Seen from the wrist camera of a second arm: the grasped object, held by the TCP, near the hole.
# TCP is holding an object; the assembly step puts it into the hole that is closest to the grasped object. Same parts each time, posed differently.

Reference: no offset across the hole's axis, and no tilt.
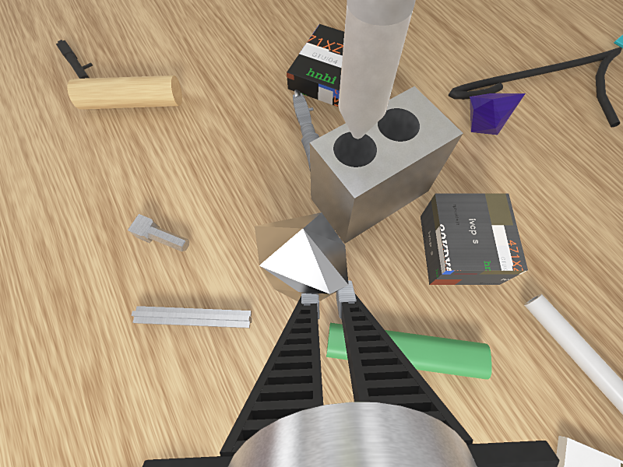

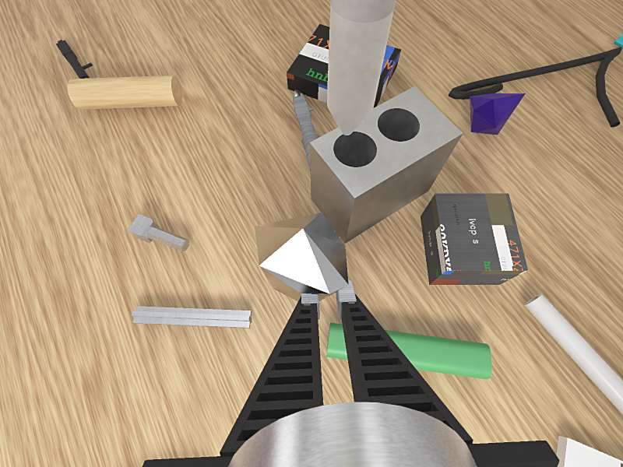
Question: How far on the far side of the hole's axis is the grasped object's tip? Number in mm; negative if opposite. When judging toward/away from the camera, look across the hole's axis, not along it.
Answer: 2.9
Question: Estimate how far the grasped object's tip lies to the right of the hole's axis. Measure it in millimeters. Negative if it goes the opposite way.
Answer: -5.5
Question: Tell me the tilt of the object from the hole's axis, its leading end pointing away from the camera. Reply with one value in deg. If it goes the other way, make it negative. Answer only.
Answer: -0.3
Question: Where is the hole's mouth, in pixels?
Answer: (355, 148)
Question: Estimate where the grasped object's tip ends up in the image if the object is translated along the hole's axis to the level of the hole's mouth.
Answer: (345, 143)

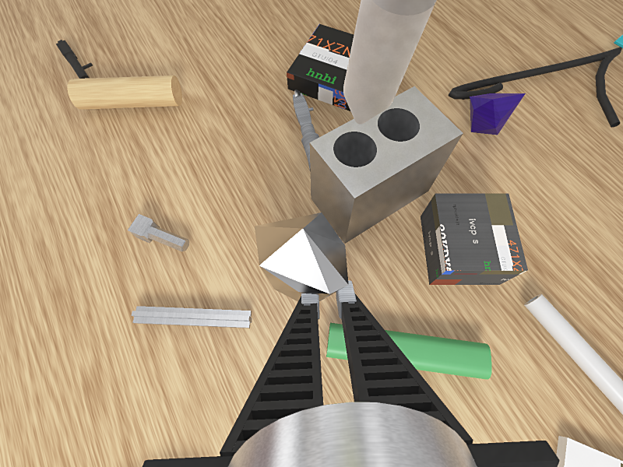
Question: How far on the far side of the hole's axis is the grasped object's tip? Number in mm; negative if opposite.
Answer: 0.0
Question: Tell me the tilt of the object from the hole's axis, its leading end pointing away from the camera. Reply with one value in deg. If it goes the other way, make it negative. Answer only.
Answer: 6.6
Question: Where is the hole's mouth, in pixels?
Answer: (355, 148)
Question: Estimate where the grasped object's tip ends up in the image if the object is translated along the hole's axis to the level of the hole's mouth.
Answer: (355, 148)

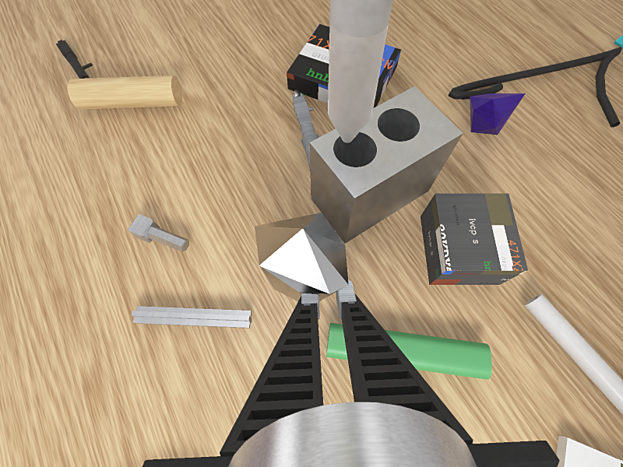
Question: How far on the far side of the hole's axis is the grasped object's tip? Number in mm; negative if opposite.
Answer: 5.2
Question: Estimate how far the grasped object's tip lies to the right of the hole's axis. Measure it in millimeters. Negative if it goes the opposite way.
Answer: -4.9
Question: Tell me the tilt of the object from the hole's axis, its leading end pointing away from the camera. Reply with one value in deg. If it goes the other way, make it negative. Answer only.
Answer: -2.3
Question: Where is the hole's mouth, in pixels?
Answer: (355, 148)
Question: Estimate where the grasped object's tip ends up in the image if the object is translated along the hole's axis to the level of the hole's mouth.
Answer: (347, 139)
